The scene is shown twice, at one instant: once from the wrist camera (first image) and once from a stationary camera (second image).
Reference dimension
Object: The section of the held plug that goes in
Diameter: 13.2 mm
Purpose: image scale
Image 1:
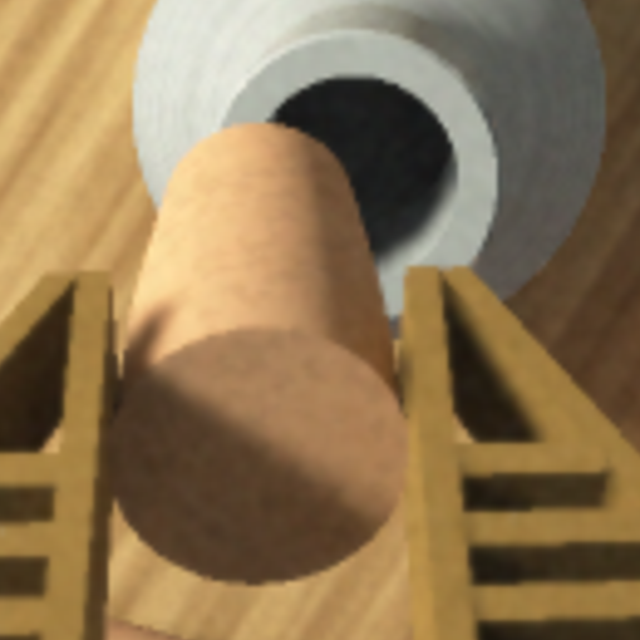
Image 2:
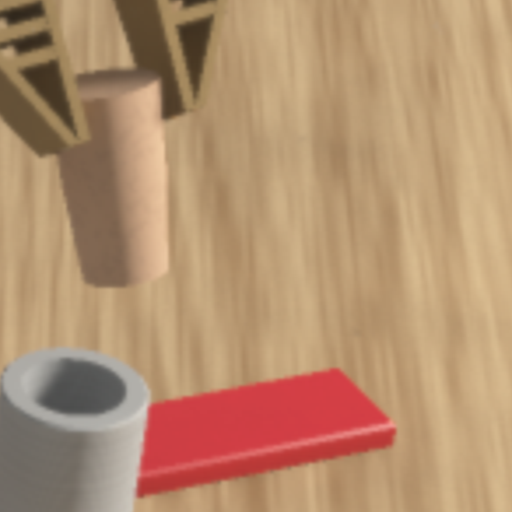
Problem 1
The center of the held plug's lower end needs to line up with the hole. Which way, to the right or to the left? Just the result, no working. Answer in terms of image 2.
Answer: Left
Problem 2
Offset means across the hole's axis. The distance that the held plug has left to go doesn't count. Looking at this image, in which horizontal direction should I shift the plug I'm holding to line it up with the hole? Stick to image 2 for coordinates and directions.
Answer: To the left.
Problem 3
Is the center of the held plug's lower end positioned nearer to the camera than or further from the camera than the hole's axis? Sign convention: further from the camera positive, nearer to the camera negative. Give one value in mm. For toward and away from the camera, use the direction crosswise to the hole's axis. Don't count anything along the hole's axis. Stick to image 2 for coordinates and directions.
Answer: 2.2
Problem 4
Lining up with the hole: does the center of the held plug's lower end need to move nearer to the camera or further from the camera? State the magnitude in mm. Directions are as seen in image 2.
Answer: 2.2 mm nearer
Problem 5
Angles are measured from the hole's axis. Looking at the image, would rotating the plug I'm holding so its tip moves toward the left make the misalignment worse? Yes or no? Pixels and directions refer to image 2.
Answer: No
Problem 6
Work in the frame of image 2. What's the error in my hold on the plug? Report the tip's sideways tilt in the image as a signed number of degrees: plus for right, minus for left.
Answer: 14°
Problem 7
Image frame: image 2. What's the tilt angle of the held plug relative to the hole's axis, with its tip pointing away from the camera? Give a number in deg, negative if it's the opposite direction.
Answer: -12
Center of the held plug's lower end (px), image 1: (258, 208)
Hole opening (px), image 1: (353, 179)
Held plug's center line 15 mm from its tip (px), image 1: (259, 347)
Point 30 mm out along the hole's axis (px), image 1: (334, 269)
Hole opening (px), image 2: (74, 386)
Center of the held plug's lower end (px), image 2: (125, 273)
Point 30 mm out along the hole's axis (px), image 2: (101, 184)
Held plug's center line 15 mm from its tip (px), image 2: (111, 159)
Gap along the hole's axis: 16.4 mm
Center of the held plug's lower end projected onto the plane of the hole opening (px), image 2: (109, 382)
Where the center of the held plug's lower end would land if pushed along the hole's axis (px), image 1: (278, 167)
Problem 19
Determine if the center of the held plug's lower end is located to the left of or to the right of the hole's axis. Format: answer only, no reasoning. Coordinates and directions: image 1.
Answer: Left
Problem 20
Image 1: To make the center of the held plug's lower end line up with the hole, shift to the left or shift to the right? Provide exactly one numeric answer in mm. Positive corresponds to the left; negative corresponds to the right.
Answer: -4.9
